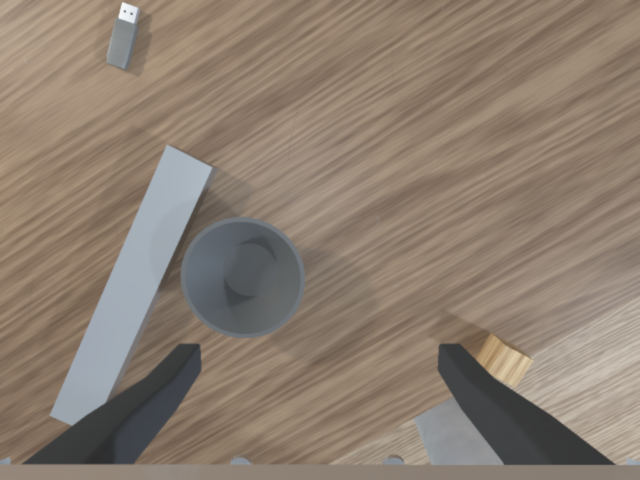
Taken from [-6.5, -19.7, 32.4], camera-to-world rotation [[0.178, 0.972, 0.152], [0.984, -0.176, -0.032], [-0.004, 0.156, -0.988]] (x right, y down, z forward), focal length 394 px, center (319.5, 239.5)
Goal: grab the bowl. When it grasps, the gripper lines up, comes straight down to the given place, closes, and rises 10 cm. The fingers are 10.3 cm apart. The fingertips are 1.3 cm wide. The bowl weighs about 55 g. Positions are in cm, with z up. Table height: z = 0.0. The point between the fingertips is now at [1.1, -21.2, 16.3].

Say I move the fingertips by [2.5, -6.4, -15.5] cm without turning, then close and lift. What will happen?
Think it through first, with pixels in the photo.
Open fingertips: [189, 315] and [312, 315]
Their height above the table: 0.8 cm
Way in: clear.
The fingers overlap it by 2.6 cm from their tips.
They meet a corner or a slope.
That's too steep for friction to hold.
Answer: It slips out as the fingers close.
